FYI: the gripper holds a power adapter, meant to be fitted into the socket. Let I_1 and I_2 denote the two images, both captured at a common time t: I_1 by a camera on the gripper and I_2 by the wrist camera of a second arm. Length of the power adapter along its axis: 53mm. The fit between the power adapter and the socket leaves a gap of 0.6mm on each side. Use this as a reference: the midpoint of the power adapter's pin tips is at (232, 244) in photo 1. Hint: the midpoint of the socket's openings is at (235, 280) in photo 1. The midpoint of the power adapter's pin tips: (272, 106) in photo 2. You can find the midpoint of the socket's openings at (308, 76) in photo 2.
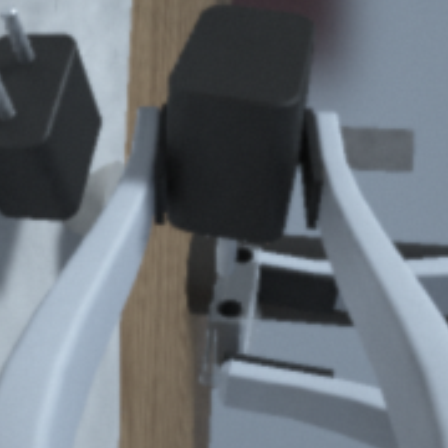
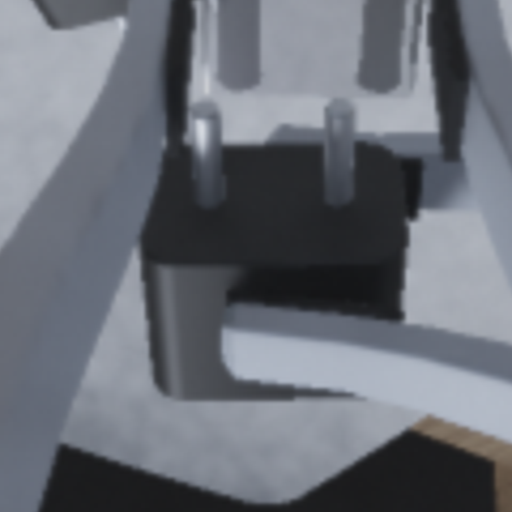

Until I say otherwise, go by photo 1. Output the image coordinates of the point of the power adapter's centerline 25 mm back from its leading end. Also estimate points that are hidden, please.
(238, 160)
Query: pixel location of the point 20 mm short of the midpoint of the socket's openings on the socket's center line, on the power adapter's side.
(240, 216)
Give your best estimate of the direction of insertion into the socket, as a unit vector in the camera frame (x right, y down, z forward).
[-0.05, 0.83, 0.56]
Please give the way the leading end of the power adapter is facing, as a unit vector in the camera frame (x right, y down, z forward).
[-0.06, 0.82, 0.58]
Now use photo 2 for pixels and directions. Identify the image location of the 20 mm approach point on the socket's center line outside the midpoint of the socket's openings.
(304, 179)
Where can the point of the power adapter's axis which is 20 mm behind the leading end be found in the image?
(272, 205)
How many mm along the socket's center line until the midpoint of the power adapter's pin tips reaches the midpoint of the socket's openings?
7 mm
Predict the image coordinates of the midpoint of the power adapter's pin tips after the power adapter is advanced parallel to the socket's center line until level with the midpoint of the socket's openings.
(273, 67)
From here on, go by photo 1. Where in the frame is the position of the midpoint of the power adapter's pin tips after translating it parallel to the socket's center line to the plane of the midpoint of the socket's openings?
(231, 266)
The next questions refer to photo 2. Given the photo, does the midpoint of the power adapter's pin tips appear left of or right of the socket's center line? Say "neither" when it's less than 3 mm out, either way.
left
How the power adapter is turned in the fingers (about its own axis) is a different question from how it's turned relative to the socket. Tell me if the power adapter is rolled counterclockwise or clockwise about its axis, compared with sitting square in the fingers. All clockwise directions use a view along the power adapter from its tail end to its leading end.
clockwise
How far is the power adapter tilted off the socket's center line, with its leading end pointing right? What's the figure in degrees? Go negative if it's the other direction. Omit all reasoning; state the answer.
-1
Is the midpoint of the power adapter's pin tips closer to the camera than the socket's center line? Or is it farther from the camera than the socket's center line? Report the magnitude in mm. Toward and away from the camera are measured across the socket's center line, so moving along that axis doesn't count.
2 mm farther
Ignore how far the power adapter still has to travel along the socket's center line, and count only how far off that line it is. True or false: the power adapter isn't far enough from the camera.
False
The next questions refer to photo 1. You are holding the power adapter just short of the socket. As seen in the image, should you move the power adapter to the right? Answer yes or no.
Yes
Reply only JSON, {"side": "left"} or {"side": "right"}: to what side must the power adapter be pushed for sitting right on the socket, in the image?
{"side": "right"}
